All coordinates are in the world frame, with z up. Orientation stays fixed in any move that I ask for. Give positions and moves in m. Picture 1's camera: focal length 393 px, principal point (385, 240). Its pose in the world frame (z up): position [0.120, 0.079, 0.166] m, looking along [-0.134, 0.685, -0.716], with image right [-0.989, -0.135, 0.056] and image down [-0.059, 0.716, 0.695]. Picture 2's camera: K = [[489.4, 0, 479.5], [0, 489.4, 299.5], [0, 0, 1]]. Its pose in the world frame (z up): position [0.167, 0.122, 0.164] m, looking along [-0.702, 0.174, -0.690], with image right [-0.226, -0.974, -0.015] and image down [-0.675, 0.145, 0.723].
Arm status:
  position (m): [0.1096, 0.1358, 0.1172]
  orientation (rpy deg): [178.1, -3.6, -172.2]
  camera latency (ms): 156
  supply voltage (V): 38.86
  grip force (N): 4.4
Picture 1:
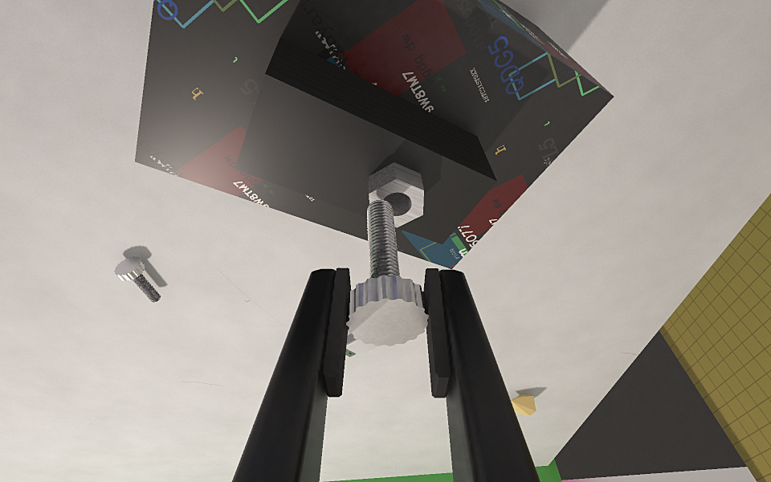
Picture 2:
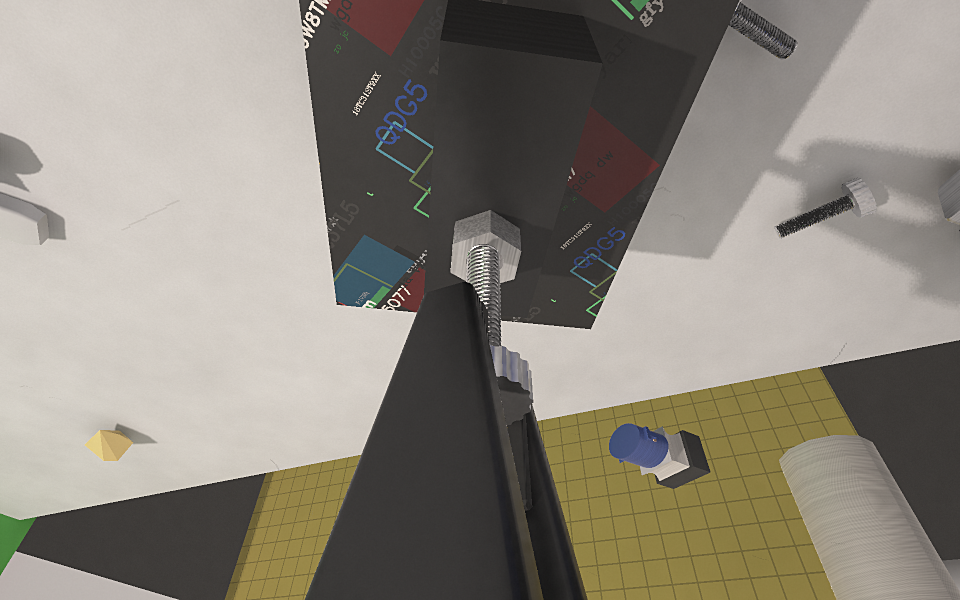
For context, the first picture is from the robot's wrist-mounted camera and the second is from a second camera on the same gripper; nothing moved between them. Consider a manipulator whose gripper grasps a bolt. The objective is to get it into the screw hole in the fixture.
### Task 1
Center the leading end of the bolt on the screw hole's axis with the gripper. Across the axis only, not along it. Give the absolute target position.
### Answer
[0.1053, 0.1365, 0.1172]
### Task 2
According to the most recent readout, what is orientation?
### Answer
[178.1, -3.6, -172.2]
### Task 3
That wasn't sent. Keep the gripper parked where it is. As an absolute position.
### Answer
[0.1096, 0.1358, 0.1172]
